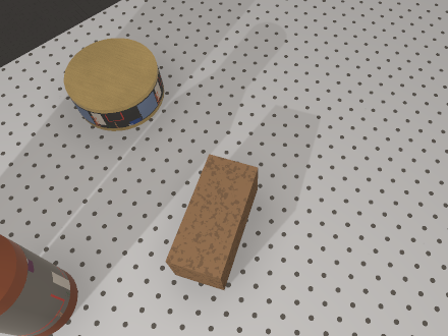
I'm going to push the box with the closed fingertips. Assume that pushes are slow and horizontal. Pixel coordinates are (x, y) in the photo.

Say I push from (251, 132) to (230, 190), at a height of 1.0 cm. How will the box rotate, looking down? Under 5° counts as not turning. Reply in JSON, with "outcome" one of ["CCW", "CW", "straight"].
{"outcome": "straight"}
